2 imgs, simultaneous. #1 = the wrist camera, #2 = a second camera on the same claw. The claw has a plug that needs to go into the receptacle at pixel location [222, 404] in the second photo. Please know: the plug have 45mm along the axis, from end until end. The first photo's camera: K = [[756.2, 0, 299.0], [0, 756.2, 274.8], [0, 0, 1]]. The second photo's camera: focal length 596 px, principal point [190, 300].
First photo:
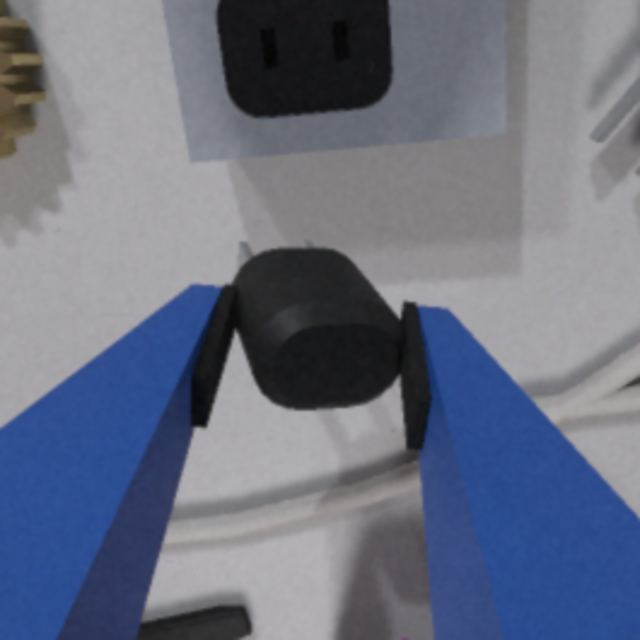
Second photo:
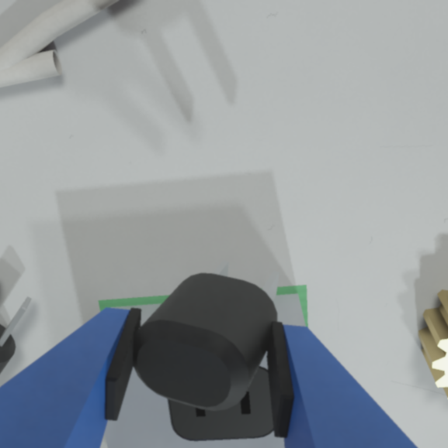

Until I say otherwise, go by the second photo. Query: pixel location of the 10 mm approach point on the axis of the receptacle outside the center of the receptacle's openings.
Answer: [221, 426]

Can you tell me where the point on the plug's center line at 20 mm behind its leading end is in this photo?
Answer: [225, 312]

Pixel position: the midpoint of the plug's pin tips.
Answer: [250, 276]

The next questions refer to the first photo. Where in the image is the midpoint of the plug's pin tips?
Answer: [273, 255]

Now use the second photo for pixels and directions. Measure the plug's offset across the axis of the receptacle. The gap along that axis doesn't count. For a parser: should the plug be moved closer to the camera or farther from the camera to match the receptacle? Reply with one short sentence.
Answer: It should be moved farther from the camera.

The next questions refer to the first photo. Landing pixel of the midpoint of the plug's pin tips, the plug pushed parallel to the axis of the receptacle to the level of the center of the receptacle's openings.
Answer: [274, 250]

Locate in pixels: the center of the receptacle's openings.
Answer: [305, 46]

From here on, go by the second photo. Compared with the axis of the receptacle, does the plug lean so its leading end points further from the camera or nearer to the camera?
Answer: nearer

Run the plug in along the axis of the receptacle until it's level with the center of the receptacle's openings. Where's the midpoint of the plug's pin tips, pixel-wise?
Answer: [249, 273]

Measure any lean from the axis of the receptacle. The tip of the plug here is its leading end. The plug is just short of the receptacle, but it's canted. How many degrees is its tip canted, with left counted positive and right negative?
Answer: -17°

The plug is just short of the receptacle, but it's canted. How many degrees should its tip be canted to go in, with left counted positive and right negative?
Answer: +17°

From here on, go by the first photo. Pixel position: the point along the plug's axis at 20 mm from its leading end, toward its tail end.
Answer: [296, 295]

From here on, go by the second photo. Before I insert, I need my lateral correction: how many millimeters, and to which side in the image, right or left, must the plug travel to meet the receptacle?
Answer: 7 mm, left

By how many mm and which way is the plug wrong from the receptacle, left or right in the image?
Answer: 7 mm right

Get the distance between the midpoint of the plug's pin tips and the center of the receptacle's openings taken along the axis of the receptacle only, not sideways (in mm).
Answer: 2

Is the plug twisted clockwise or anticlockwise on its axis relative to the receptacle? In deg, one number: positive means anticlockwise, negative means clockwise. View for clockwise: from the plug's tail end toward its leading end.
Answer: -11

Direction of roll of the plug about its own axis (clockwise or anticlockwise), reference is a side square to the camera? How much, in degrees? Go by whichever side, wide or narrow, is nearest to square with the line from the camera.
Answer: 25° anticlockwise
